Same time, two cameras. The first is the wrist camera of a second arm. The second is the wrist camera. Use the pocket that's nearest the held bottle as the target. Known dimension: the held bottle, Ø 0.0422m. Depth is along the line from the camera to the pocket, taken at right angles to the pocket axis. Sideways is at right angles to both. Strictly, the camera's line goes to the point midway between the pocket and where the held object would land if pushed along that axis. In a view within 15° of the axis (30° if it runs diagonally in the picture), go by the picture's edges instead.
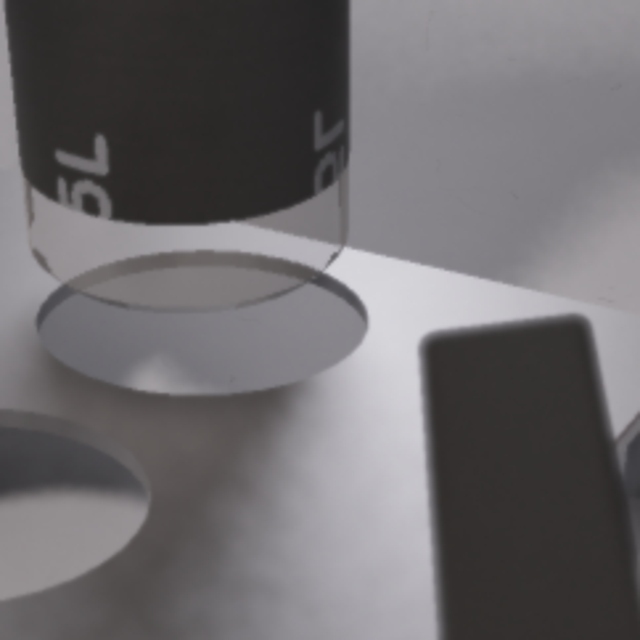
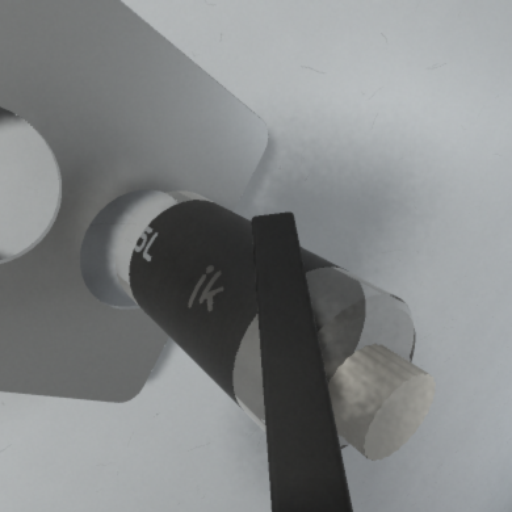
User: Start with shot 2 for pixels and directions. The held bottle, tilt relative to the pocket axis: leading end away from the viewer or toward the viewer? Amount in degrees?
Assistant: 3° away

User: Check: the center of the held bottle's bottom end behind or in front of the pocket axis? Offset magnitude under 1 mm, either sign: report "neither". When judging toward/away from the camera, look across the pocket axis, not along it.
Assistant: Behind

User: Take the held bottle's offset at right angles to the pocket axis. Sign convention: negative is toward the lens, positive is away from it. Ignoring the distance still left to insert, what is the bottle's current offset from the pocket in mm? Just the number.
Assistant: 4.7
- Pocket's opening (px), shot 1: (203, 317)
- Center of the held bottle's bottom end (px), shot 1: (189, 244)
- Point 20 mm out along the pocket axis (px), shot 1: (200, 170)
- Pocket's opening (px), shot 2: (141, 252)
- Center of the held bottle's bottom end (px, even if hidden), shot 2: (171, 250)
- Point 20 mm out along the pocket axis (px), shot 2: (171, 275)
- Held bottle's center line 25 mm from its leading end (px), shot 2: (209, 278)
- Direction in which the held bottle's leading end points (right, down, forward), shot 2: [-0.56, -0.44, 0.70]
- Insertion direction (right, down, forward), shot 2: [-0.60, -0.44, 0.67]
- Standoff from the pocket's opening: 6.7 mm
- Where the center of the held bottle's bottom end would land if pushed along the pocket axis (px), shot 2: (161, 243)
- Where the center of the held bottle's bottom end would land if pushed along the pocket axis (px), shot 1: (190, 292)
